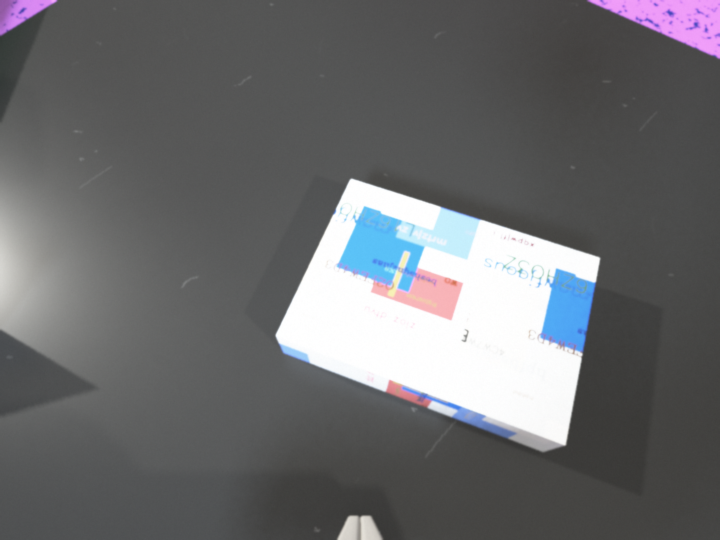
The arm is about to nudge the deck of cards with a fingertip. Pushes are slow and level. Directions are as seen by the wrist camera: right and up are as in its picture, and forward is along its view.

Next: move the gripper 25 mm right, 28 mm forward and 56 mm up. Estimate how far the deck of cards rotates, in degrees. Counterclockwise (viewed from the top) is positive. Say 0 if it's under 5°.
0

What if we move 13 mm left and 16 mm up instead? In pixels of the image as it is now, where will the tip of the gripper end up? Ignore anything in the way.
(309, 472)
